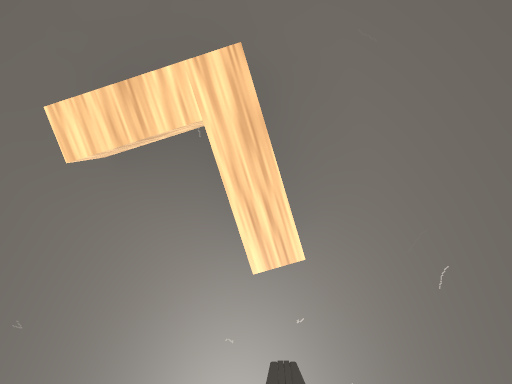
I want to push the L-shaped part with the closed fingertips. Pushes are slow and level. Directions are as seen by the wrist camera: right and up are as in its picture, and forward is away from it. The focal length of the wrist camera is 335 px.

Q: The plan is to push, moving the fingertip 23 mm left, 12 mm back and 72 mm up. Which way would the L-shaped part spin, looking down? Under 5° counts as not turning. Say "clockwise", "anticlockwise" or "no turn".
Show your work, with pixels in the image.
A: The push goes from (282, 374) to (223, 198).
In the image, it goes mostly up.
The center of mass is at (206, 144).
The push's line passes through the center of mass.
Pushing up, through the center of mass, slides it with almost no turn.
Answer: no turn
